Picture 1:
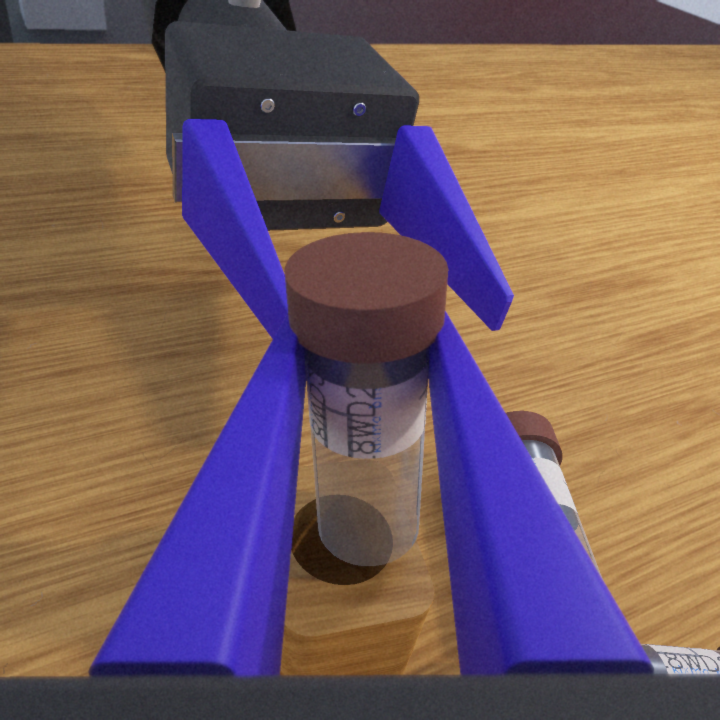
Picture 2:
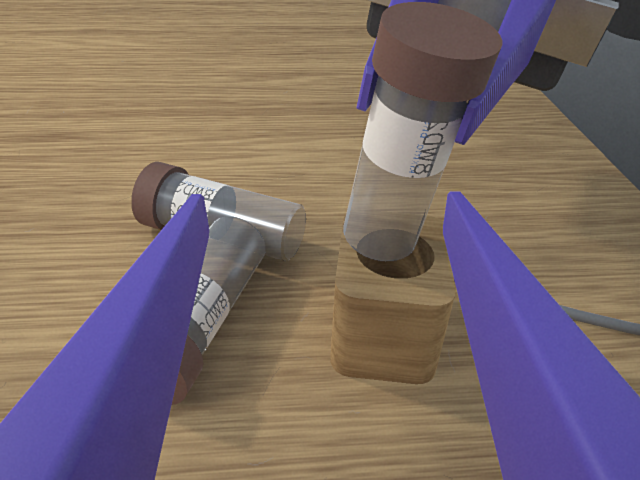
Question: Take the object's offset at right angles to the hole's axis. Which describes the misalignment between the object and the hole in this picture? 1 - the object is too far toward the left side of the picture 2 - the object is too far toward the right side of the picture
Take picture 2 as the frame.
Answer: 1
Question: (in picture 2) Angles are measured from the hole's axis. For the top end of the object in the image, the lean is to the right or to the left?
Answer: right
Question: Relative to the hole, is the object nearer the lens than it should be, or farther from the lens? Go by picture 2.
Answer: Farther
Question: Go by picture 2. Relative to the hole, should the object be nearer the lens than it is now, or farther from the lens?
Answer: Nearer
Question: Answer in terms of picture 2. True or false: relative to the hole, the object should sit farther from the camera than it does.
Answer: False
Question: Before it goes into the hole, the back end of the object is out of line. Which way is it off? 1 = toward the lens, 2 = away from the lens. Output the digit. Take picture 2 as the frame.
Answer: 1
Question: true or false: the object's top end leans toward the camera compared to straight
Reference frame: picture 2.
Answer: true
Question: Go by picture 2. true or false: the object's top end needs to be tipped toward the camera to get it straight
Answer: false
